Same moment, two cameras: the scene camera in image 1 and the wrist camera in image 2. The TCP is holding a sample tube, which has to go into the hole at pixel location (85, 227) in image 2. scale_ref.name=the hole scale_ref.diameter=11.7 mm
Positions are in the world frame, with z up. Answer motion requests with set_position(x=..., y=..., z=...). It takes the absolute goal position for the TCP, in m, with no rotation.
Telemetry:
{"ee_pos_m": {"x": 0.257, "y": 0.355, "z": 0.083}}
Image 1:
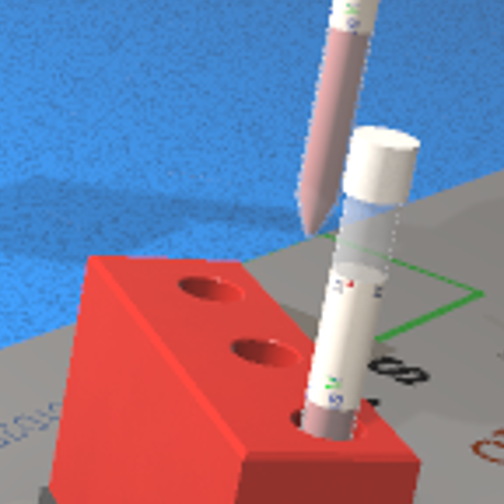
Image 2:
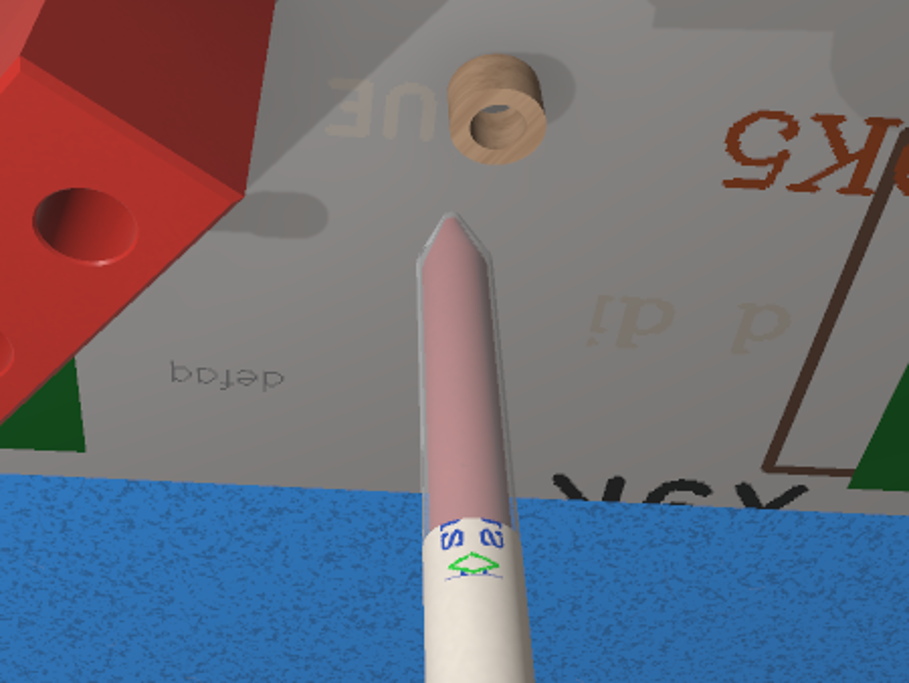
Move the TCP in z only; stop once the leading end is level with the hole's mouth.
set_position(x=0.257, y=0.355, z=0.083)
